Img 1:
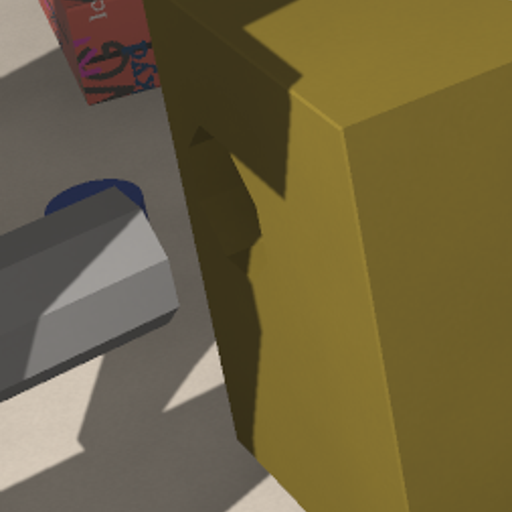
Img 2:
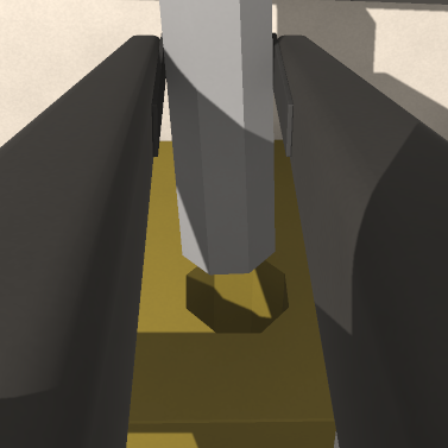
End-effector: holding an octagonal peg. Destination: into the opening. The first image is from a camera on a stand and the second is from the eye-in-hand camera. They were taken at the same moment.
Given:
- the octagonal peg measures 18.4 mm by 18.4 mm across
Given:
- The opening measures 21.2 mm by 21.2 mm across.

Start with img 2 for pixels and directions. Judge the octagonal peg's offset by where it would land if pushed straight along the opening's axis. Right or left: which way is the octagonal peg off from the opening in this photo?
It's off to the left.

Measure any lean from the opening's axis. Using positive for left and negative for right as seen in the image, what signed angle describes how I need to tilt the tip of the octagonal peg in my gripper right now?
3°

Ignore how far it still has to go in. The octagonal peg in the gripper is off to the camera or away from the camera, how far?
Away from the camera, 1.1 mm.

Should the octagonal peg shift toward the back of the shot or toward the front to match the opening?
Toward the front
